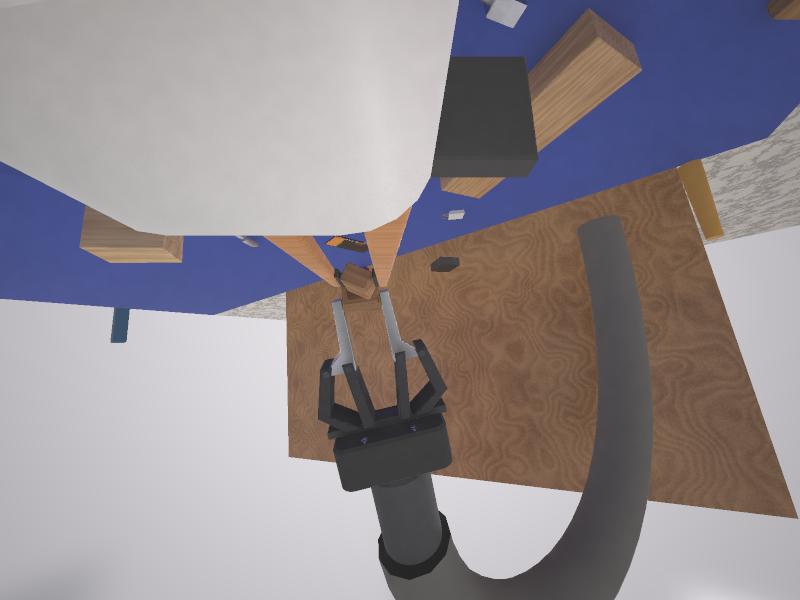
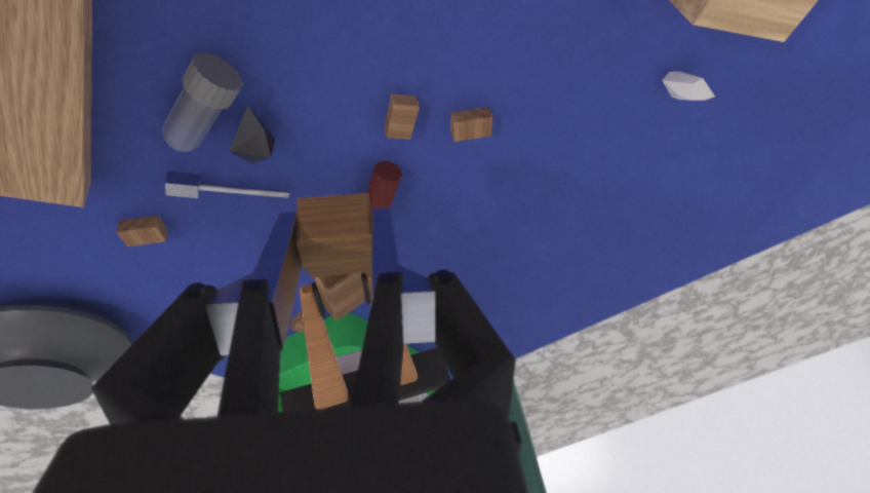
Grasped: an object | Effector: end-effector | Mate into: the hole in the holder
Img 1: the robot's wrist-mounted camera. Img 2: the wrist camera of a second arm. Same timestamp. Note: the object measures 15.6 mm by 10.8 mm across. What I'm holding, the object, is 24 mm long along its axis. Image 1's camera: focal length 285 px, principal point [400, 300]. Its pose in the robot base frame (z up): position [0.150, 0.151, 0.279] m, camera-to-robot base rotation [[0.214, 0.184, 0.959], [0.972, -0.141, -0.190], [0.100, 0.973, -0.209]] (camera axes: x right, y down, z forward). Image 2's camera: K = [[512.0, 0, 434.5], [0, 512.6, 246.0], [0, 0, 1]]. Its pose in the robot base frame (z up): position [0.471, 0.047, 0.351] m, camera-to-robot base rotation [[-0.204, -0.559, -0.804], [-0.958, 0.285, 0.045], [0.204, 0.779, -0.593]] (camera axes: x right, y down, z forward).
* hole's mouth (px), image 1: [359, 289]
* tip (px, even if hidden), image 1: [361, 287]
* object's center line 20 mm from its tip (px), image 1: [357, 277]
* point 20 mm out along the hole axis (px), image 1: [356, 280]
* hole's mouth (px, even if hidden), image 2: [340, 255]
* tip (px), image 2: [336, 270]
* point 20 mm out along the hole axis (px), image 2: [344, 284]
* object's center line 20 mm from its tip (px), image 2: [343, 297]
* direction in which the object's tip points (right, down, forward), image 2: [0.01, -0.60, -0.80]
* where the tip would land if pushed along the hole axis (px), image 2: [334, 259]
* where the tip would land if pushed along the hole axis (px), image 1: [362, 291]

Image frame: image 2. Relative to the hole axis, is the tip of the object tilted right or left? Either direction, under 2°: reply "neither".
left

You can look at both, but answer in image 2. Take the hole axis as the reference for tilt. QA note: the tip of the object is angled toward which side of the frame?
Left

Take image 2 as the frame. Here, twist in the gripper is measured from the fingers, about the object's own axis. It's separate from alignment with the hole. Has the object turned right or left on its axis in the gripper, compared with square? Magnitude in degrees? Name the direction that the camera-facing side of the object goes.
right, 24.4°

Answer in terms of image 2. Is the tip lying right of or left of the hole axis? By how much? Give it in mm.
left, 2 mm

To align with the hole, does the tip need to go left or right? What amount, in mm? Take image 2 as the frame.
right, 2 mm

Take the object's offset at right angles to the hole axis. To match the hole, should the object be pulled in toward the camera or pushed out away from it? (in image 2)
Pushed out

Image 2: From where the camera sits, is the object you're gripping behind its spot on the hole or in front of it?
In front

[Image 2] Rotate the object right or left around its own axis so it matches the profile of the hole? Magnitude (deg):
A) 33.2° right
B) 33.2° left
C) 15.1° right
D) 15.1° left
B
